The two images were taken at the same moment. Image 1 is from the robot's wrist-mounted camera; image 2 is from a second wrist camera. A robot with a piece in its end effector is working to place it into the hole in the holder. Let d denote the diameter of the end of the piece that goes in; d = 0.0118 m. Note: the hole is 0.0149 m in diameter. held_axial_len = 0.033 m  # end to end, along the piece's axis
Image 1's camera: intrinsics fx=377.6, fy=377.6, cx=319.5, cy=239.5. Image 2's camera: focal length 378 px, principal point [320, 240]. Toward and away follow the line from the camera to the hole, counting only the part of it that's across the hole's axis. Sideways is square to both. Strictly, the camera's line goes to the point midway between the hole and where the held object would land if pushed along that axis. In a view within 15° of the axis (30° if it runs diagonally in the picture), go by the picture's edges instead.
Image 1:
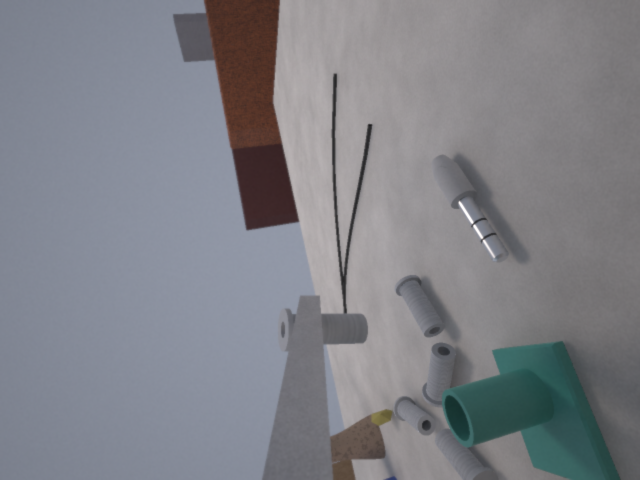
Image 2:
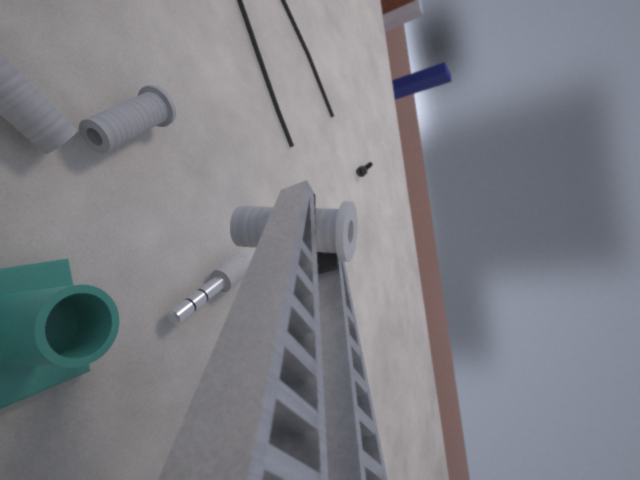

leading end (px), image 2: [240, 226]

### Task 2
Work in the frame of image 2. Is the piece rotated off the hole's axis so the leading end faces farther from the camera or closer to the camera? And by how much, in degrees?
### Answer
closer, 11°

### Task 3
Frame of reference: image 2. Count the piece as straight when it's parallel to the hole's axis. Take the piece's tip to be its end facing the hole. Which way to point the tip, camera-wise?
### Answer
Away from the camera.

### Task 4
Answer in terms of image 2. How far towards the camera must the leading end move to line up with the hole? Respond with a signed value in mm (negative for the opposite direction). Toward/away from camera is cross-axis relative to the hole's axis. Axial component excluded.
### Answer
36.0

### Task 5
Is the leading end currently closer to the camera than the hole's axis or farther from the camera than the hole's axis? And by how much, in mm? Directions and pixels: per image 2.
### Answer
farther, 36.0 mm
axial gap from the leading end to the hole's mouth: 20.3 mm
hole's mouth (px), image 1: [456, 417]
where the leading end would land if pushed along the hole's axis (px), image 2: [191, 235]
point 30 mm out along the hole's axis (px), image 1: [375, 441]
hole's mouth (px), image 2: [80, 325]
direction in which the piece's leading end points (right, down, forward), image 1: [0.94, 0.07, 0.34]
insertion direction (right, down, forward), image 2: [-0.87, 0.13, 0.48]
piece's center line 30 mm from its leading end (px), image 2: [340, 231]
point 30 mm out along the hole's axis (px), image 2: [167, 322]
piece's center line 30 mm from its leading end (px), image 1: [290, 329]
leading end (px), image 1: [361, 328]
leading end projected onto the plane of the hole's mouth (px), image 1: [407, 317]

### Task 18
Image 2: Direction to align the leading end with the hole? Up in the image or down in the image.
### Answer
down

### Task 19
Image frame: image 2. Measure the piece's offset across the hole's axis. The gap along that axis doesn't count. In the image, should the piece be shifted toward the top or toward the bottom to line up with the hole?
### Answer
Toward the bottom
